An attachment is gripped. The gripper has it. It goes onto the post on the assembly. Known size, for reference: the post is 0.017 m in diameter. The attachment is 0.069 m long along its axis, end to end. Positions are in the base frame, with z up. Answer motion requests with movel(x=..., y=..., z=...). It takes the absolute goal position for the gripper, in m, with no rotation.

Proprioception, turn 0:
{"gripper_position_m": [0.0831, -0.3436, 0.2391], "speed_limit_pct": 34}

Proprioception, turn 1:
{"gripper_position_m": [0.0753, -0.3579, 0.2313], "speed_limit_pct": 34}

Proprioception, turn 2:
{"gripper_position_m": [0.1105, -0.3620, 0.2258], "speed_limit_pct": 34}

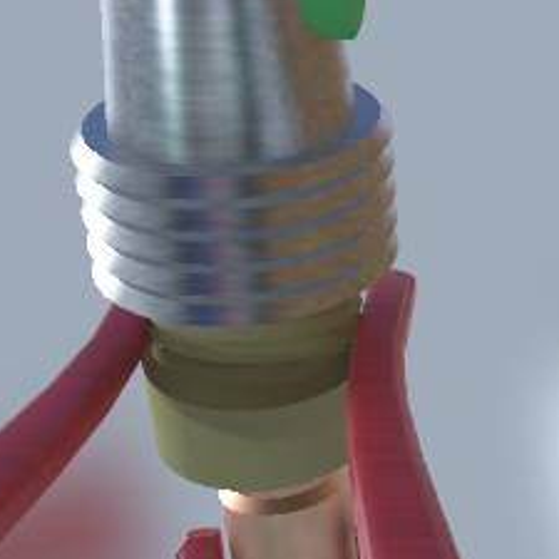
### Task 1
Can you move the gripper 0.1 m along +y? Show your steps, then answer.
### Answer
Now at [0.1105, -0.3620, 0.2258]
Move by [0.0000, 0.1000, 0.0000]
x: 0.1105 + 0.0000 = 0.1105
y: -0.3620 + 0.1000 = -0.2620
z: 0.2258 + 0.0000 = 0.2258
So: movel(x=0.1105, y=-0.2620, z=0.2258)
